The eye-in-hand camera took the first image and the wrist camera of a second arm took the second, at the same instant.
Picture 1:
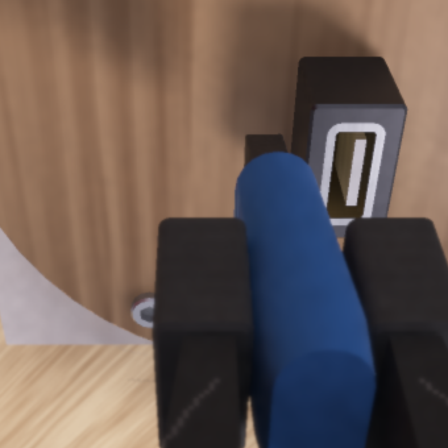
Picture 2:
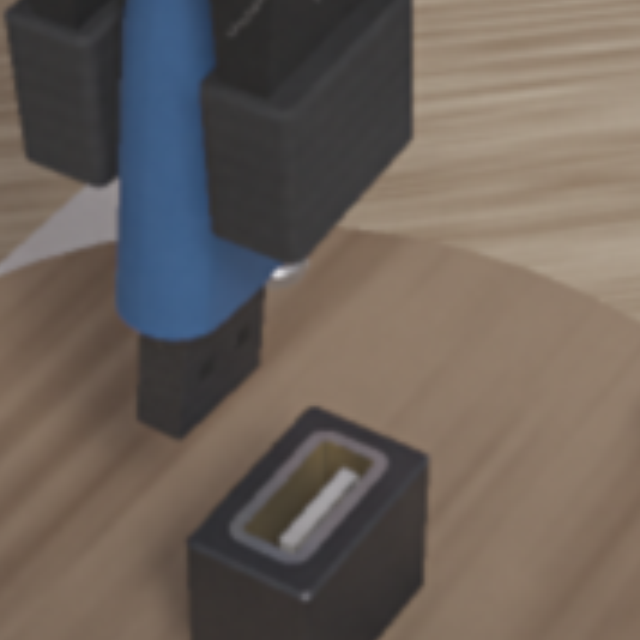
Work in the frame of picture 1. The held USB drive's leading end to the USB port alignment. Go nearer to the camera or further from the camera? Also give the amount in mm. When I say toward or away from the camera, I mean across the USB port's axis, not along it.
Further, 4.9 mm

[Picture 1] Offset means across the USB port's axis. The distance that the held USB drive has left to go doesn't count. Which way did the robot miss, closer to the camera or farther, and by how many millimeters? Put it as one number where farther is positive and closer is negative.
-4.9 mm

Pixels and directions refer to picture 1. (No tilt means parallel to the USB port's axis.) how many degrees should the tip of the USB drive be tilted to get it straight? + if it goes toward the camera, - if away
+4°

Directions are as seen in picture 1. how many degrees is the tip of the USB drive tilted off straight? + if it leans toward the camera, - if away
-4°

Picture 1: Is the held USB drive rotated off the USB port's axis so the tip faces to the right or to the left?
Left

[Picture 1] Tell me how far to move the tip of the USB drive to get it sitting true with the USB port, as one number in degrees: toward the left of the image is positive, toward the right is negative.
-3°
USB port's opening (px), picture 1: (350, 176)
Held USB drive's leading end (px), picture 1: (261, 179)
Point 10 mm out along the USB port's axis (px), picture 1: (362, 218)
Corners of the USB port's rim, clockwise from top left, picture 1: (336, 131), (377, 131), (362, 218), (324, 218)
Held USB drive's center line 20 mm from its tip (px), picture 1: (280, 264)
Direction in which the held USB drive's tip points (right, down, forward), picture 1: [-0.03, -0.60, 0.80]
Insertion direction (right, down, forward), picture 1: [0.00, -0.66, 0.75]
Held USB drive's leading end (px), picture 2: (198, 394)
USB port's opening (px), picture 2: (309, 495)
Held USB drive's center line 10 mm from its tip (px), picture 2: (204, 299)
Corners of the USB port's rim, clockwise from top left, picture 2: (323, 438), (377, 461), (294, 555), (240, 530)
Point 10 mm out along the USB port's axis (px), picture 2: (309, 405)
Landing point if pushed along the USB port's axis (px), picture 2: (200, 428)
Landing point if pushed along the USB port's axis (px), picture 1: (259, 164)

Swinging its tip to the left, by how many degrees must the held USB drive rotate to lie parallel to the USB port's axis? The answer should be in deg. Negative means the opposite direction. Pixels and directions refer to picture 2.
-4

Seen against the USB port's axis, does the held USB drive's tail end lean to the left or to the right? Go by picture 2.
Right
